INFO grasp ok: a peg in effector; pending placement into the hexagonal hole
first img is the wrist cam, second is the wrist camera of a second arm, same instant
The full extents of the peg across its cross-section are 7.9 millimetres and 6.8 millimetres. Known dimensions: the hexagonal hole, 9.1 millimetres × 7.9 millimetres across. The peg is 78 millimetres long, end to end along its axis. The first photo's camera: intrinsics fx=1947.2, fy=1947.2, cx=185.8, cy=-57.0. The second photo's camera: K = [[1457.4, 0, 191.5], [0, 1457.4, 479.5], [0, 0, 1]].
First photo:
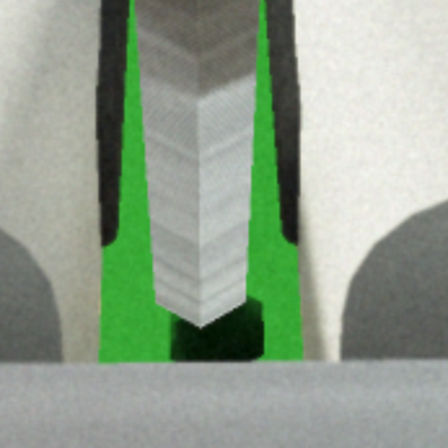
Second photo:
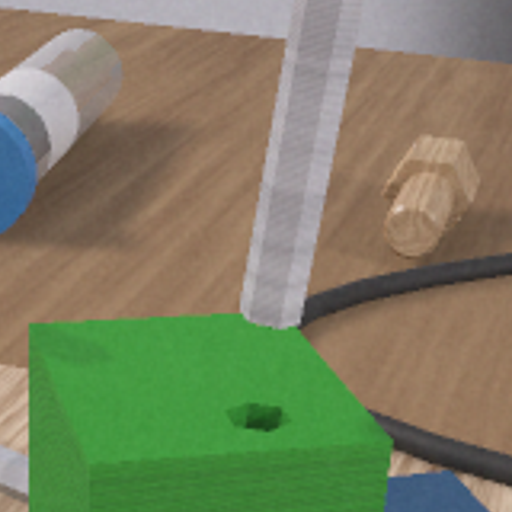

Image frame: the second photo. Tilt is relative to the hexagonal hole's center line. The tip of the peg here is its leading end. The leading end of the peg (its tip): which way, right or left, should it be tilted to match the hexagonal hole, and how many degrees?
Right, 5.8°
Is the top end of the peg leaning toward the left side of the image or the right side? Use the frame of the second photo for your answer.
Right side
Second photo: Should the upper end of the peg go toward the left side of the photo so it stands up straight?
Yes
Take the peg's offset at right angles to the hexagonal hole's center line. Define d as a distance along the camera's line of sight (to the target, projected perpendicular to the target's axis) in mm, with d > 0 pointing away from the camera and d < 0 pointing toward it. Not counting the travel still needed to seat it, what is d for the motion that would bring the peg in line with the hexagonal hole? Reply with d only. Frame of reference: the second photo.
1.0
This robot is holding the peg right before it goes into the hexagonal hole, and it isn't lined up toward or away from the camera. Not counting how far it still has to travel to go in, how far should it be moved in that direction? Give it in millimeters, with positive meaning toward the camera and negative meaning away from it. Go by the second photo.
-1.0 mm
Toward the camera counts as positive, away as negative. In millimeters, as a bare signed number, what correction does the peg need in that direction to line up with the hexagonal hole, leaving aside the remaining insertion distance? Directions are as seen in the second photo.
-1.0
